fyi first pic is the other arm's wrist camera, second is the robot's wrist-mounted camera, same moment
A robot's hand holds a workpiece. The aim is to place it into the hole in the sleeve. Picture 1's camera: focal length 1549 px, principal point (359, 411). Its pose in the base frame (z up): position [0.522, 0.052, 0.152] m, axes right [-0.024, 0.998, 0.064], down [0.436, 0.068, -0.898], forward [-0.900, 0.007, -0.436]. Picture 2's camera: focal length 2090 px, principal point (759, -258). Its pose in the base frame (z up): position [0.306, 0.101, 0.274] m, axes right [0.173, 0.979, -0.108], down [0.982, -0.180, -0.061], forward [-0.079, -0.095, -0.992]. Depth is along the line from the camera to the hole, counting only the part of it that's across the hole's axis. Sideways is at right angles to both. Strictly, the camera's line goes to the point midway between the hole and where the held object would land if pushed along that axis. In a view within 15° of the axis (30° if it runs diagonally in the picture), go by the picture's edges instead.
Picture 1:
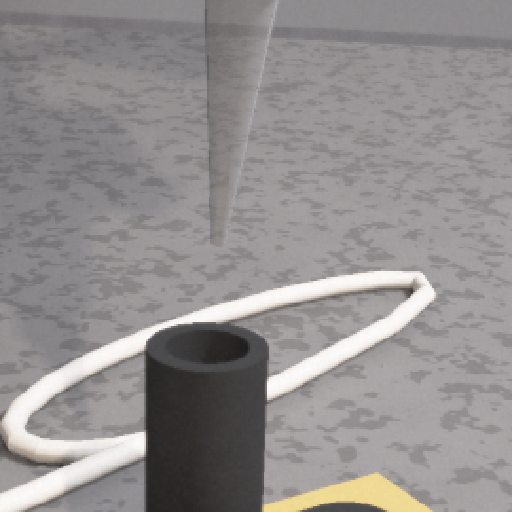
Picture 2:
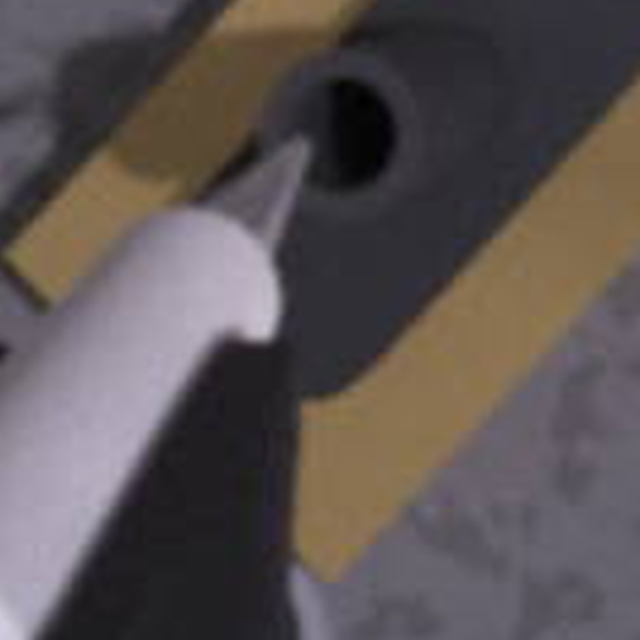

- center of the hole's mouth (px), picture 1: (207, 346)
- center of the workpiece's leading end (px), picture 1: (217, 242)
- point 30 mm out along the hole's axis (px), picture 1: (212, 139)
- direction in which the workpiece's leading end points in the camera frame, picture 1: [-0.14, 0.80, 0.58]
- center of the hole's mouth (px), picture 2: (340, 134)
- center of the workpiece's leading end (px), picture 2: (300, 145)
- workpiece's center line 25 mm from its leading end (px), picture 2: (234, 233)
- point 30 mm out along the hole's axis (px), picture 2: (236, 177)
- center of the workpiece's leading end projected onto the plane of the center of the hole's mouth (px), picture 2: (349, 126)
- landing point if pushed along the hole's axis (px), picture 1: (215, 344)
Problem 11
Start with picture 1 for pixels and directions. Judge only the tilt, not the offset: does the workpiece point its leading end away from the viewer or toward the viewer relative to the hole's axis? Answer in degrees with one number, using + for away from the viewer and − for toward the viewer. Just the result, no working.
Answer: 10
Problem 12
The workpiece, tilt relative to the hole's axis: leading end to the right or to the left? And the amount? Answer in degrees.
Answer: 3° left
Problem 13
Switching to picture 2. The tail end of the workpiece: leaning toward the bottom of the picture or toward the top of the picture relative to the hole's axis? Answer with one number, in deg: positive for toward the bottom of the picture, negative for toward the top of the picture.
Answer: 11
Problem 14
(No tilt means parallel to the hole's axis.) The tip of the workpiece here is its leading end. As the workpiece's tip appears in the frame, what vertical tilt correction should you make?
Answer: Tip tilted down
